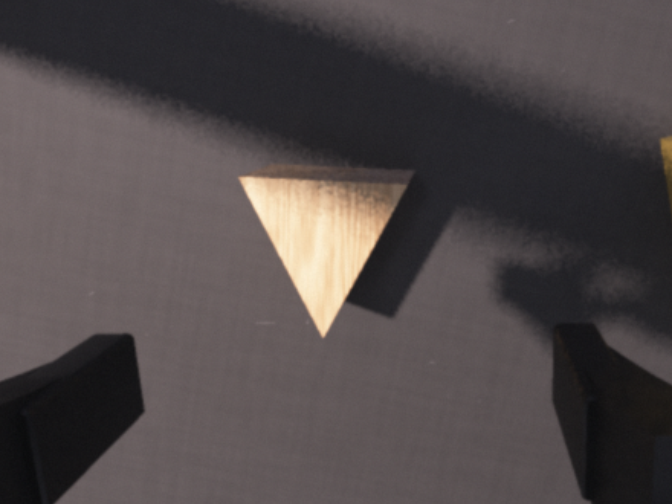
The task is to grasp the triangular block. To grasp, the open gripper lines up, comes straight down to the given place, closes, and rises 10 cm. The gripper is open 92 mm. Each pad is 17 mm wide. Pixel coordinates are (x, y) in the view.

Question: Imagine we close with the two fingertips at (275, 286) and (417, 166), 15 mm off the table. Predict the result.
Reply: It's held firmly, and lifts cleanly.
